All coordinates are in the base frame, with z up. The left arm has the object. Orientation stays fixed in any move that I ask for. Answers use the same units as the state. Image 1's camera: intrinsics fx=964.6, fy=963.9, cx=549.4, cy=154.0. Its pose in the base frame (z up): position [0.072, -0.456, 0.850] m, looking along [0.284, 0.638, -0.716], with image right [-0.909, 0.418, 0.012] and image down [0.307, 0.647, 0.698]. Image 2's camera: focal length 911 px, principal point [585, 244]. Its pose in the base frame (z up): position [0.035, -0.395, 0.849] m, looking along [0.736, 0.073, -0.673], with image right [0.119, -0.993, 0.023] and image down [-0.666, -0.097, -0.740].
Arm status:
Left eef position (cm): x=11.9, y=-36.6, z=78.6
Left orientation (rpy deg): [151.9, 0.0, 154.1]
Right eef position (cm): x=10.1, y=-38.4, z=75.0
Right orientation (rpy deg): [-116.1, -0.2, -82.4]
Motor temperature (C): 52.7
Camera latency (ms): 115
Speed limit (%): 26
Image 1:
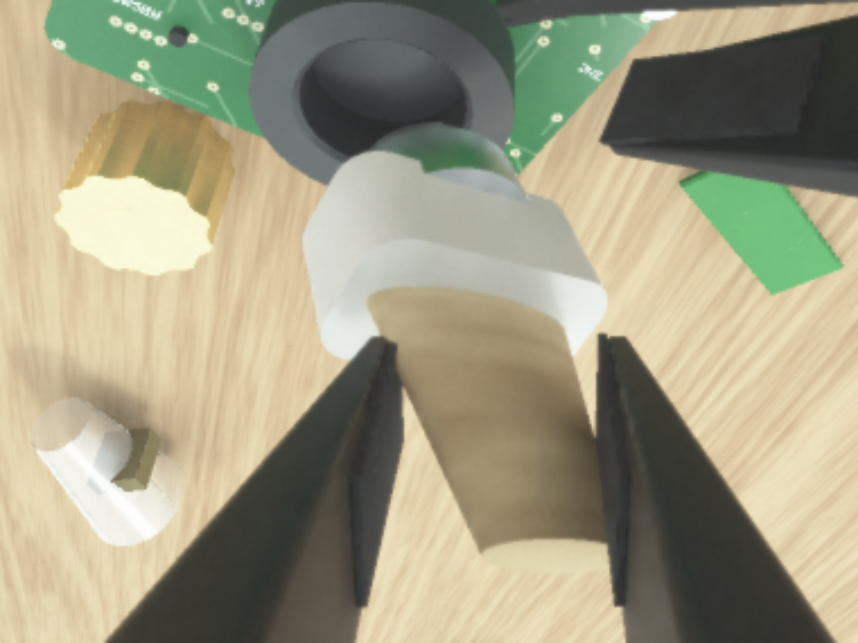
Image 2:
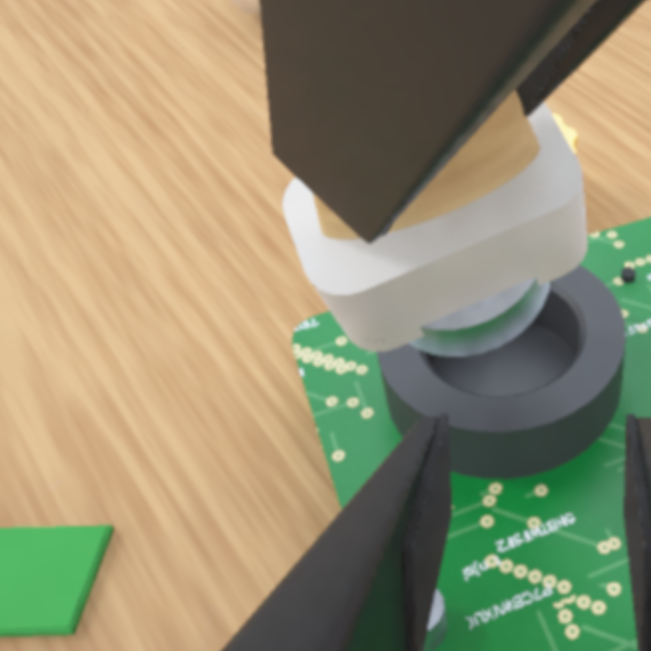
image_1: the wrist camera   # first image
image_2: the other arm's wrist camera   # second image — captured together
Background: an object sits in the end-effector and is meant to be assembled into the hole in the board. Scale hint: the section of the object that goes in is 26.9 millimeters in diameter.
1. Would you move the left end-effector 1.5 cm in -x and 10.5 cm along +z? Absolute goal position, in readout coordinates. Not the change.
x=10.4, y=-36.6, z=89.1
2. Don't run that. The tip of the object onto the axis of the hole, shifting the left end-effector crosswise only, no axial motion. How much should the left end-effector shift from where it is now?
x=0.7, y=-0.3, z=0.0
